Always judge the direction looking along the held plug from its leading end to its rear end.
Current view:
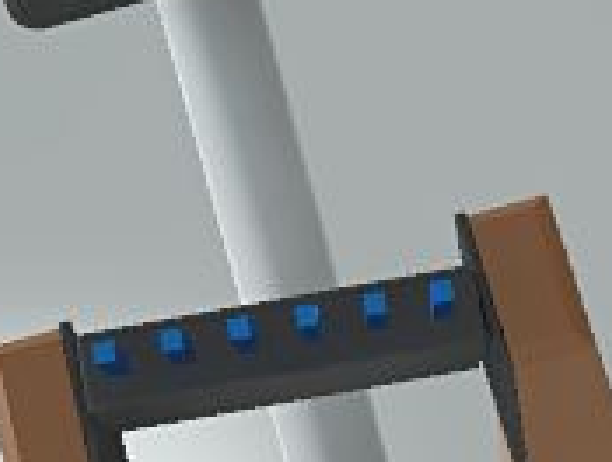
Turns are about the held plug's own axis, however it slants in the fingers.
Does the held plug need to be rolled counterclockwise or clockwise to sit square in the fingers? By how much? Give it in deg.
counterclockwise, 5 degrees
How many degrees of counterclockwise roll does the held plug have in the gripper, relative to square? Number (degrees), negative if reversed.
-5
